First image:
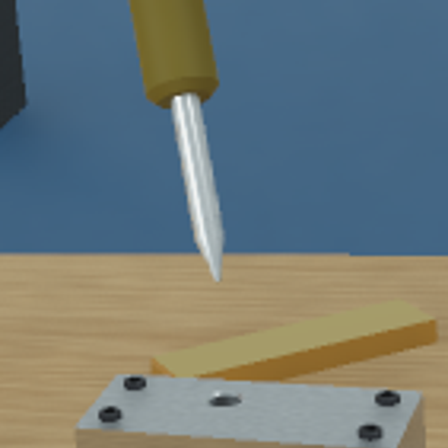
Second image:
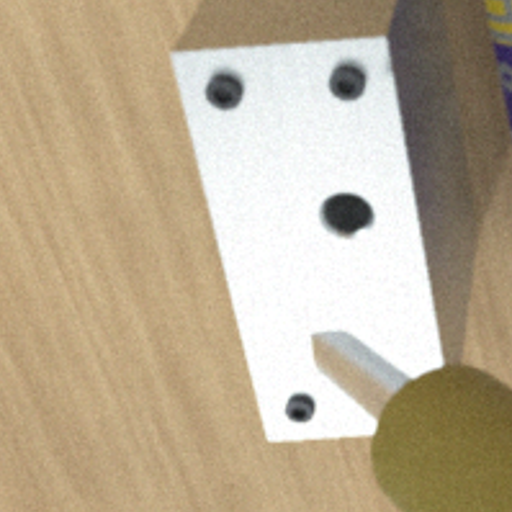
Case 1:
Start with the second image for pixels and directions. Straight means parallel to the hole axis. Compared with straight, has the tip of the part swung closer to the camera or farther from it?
farther
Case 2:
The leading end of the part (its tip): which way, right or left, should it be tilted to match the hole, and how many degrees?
Right, 21.4°
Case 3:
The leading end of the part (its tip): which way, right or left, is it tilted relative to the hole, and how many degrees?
Left, 21.4°
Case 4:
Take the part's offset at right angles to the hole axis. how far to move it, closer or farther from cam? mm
closer, 1.0 mm
